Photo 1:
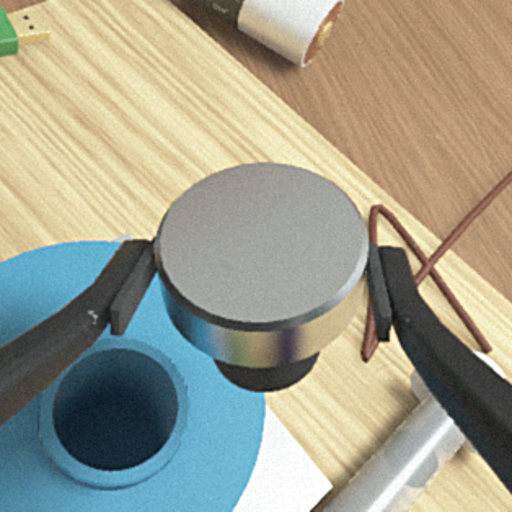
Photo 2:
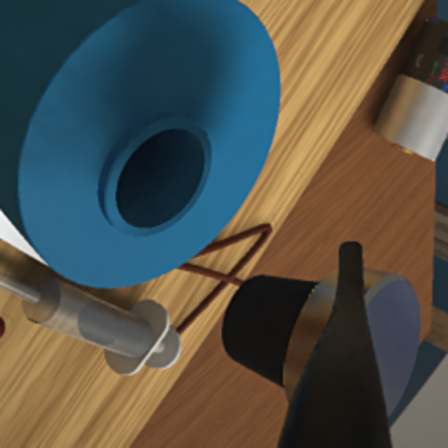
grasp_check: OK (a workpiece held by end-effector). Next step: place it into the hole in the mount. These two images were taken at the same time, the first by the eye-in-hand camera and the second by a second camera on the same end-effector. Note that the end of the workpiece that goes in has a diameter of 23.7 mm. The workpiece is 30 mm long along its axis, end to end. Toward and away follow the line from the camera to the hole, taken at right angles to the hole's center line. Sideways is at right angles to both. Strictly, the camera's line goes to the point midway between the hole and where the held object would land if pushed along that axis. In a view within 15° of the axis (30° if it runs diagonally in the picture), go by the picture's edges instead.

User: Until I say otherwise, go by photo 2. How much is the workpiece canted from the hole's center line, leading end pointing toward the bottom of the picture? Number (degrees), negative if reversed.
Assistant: 15

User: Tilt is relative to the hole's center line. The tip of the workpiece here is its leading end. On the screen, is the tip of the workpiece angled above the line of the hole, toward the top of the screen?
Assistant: No

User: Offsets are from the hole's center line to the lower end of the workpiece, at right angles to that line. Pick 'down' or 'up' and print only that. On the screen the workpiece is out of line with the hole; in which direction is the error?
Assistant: down

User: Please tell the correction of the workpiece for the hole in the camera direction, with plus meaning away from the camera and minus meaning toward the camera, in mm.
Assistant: -19.6 mm

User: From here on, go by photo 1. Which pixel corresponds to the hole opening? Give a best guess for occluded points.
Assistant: x=117, y=406

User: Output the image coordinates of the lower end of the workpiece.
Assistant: x=266, y=340

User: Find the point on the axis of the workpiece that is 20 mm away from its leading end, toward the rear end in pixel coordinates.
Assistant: x=263, y=274

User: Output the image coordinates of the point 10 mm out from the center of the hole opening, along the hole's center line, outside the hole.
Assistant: x=124, y=385

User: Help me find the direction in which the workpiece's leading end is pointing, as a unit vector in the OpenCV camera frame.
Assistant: [-0.03, 0.74, 0.67]

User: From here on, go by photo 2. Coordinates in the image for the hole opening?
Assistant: x=162, y=179

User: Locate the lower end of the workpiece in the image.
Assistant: x=254, y=319

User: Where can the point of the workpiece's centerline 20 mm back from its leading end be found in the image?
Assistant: x=335, y=345

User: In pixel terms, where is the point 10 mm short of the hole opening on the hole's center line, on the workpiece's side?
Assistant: x=193, y=202

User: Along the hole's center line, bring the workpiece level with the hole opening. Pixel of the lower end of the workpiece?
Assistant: x=171, y=256

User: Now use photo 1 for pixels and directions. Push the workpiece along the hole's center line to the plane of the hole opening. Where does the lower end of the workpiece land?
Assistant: x=232, y=397
